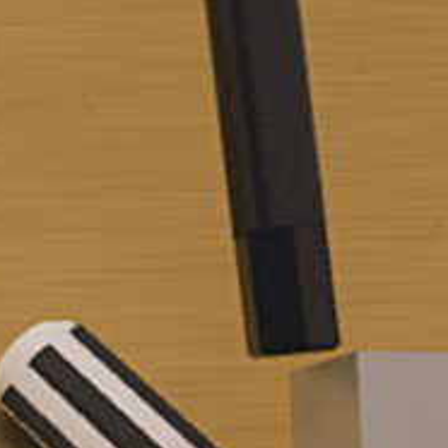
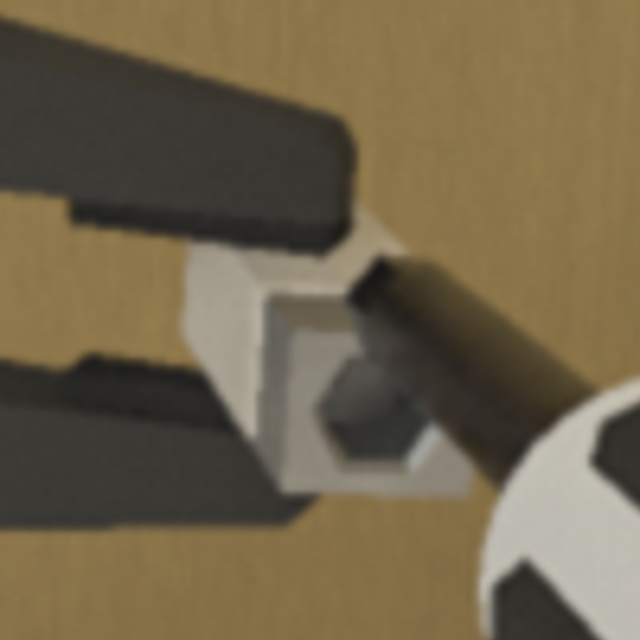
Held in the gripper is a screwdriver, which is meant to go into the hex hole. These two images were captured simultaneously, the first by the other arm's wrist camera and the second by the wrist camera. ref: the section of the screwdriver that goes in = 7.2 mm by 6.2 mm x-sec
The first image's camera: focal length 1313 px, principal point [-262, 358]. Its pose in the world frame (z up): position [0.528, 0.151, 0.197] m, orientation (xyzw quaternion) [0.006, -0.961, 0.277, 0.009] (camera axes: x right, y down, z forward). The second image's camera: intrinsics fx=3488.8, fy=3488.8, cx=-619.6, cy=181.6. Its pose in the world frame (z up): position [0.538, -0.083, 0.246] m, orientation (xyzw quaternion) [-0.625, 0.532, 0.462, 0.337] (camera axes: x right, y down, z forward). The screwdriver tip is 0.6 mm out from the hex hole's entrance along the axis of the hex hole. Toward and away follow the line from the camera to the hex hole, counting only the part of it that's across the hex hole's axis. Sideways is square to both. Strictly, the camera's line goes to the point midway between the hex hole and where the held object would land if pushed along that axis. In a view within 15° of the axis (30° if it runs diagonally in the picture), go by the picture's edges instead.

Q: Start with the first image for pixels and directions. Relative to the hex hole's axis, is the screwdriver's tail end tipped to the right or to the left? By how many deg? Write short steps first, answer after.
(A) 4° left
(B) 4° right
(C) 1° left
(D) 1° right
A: Tip at [293, 354]
20 mm back along its center line: [264, 111]
If it were straight, that would be at [284, 116]
The difference has a component of 19.0 px to the left
At about 13.26 px/mm, that's 19.0 / 13.26 = 1.4 mm
Its tail end leans asin(1.4 / 20) = 4° that way, so its tip points to the right
Final answer: A
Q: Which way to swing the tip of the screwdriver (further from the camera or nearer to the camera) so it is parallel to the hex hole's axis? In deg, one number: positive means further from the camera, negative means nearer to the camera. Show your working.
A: Tip at [293, 354]
20 mm back along its center line: [264, 111]
If it were straight, that would be at [284, 116]
The difference has a component of 8.7 px nearer to the camera
At about 3.82 px/mm, that's 8.7 / 3.82 = 2.3 mm
Its tail end leans asin(2.3 / 20) = 7° that way, so its tip points further from the camera
Final answer: -7
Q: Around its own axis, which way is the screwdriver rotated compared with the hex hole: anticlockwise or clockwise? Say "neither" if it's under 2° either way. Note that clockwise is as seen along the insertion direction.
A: Clockwise
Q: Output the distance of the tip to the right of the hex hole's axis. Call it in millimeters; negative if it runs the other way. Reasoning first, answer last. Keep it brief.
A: Tip at [293, 354], hex hole at [388, 363]
Gap along the axis ≈ 0.6 mm
Pushed straight in, it lands at [294, 361]
Its miss has a component of 94.3 px to the left
Scale that way ≈ 13.76 px/mm
Offset = 94.3 / 13.76 = 6.9 mm
Final answer: -6.9
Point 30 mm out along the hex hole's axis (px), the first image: [370, 8]
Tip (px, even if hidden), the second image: [397, 304]
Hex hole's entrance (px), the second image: [382, 414]
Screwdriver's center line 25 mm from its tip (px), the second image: [469, 369]
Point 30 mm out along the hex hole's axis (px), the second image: [502, 570]
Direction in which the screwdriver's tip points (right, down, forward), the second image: [0.13, -0.11, 0.99]
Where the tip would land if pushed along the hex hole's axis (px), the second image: [395, 302]
